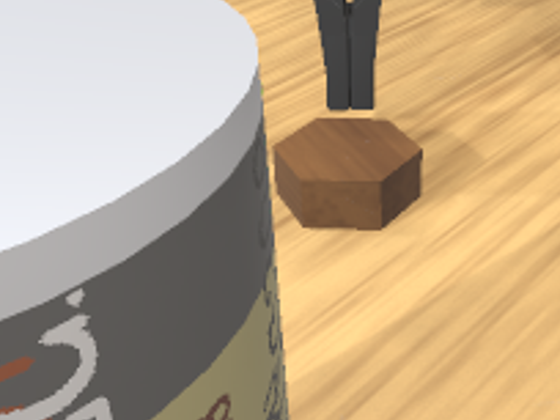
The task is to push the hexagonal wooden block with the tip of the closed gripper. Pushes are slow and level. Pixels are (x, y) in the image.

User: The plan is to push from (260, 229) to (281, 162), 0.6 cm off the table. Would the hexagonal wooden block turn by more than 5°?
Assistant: Yes
